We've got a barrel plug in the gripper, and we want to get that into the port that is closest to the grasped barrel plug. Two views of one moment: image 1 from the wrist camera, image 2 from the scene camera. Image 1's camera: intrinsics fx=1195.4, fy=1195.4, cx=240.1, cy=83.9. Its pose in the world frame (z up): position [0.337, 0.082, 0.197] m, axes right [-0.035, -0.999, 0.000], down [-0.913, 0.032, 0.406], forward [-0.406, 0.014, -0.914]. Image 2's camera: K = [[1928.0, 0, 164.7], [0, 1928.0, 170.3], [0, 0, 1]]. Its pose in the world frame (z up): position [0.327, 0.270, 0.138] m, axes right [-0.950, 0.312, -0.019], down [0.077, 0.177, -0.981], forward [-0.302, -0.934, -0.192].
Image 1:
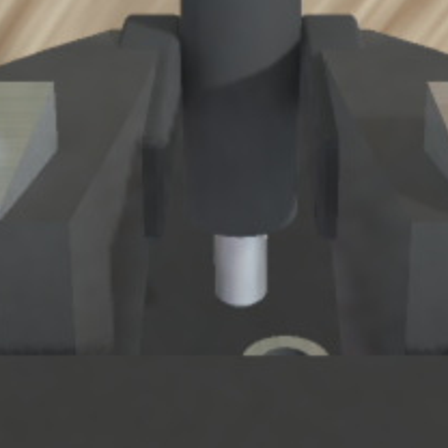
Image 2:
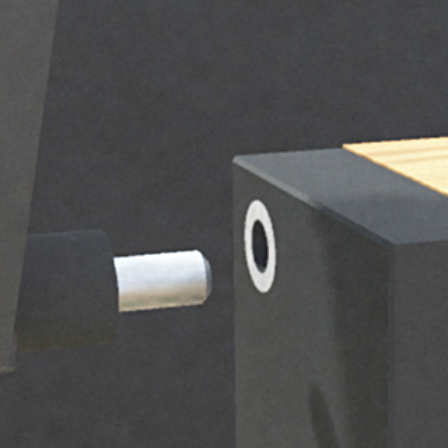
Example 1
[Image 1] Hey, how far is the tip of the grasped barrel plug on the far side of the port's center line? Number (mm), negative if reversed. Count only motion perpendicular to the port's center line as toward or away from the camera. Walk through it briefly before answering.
Image 1: tip at (240,296), port at (286,363)
Image 2: tip at (206,276), port at (260,246)
Let g be the gap along the axis, d the offset away from image 1's camera, and s the offset to the right in image 1
s ≈ -5.0 mm
In image 1 it looks 6.9 mm out along the axis: 0.8 g + 0.6 d + 0.01 s = 6.9
In image 2 it looks 2.7 mm across the axis (down is positive): 0.96 d - 0.27 s = 2.7
Solving: g = 7.6 mm, d = 1.4 mm
Final answer: 1.4
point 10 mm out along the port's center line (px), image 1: (287,286)
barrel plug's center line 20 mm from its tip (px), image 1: (240,130)
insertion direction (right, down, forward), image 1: [0.00, 0.91, 0.41]
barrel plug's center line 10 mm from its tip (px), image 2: (113,285)
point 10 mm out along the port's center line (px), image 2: (171,254)
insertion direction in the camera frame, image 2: [0.96, -0.07, 0.27]
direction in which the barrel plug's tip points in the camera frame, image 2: [0.96, -0.07, 0.27]
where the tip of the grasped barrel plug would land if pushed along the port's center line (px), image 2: (275,270)
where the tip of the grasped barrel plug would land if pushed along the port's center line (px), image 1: (240,355)
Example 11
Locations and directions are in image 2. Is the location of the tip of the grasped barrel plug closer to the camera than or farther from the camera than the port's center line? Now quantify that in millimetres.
4.5 mm closer
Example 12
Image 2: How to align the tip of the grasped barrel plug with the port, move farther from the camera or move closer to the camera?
farther
